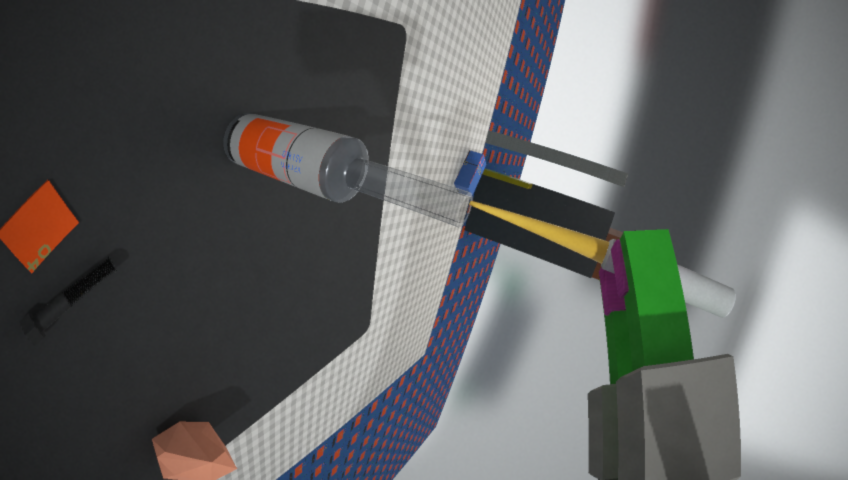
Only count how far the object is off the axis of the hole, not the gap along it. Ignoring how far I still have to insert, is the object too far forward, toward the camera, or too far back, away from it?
It's too far forward.
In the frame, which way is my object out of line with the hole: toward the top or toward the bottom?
top
